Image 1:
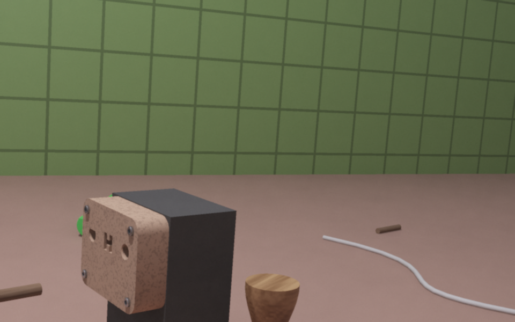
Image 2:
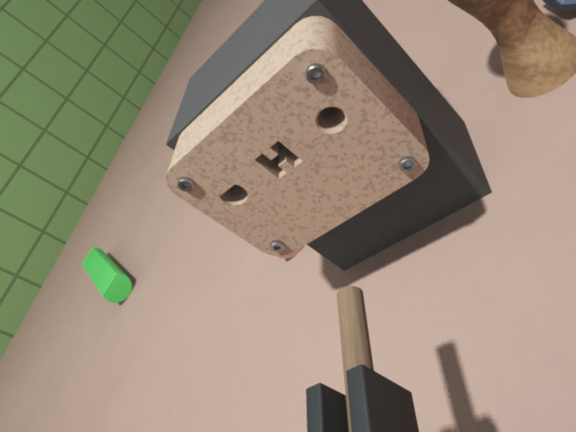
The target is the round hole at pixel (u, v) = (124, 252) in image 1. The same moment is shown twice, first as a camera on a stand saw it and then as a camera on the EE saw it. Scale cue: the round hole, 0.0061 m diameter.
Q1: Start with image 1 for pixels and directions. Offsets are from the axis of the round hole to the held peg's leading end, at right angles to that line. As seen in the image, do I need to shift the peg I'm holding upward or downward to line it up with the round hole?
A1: upward
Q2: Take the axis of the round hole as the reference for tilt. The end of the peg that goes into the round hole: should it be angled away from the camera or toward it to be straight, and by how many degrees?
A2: Toward the camera, 3°
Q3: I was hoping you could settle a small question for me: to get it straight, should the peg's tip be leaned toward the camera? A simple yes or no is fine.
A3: Yes
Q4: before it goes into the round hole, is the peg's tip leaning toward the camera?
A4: no
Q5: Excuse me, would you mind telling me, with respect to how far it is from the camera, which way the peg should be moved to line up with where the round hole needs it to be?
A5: Nearer the camera
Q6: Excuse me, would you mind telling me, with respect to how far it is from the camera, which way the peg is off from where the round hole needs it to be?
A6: Too far from the camera
